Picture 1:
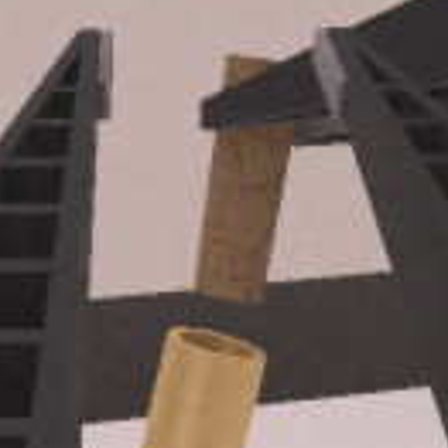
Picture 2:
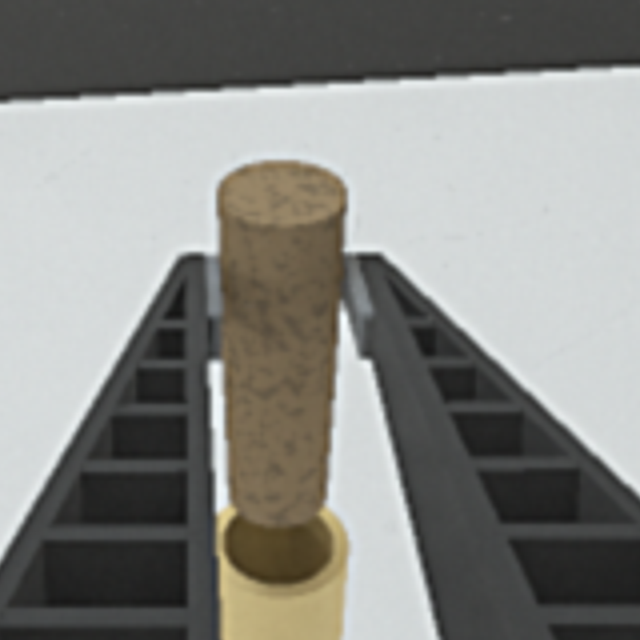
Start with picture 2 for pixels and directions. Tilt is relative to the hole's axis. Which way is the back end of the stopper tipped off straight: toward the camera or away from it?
The back end is tipped away from the camera.
